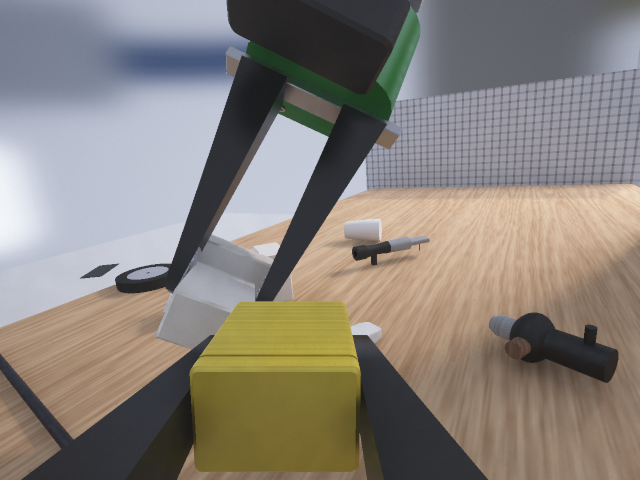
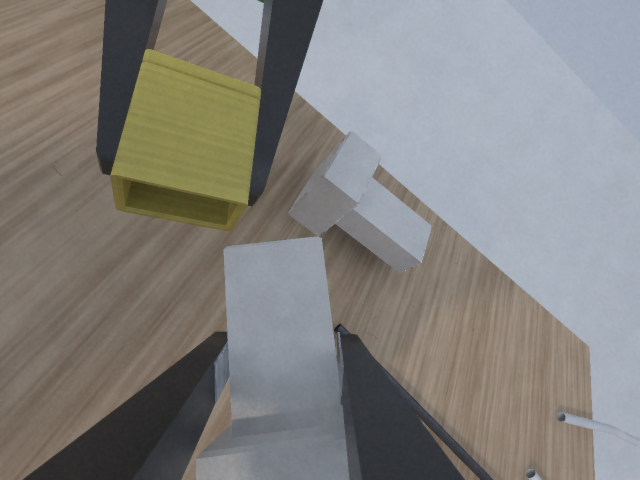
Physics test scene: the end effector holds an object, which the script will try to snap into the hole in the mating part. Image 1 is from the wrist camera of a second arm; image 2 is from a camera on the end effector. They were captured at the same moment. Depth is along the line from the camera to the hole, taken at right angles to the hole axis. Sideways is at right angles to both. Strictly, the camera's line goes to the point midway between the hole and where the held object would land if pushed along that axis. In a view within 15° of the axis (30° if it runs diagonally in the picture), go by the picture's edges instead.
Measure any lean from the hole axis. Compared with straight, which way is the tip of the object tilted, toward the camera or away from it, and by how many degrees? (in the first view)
Toward the camera, 5.3°
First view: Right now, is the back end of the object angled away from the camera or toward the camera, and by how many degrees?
Away from the camera, 5.3 degrees
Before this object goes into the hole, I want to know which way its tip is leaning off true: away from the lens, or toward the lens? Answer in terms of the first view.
Toward the lens
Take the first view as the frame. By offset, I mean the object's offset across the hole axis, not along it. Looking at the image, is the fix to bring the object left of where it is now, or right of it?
The fix is to bring it right.
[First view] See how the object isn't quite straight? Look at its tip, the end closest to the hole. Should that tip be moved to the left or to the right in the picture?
Left
